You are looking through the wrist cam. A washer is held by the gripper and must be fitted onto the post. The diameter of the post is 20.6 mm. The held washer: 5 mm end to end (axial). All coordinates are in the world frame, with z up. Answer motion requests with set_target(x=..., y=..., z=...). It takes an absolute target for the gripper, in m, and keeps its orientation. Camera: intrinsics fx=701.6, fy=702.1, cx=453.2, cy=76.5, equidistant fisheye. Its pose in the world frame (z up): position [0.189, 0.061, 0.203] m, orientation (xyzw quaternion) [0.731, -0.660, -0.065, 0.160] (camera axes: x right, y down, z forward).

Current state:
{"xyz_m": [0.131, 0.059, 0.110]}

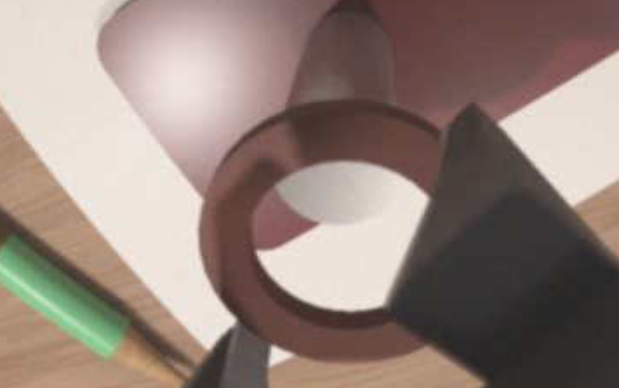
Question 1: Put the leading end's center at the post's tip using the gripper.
set_target(x=0.142, y=0.061, z=0.109)
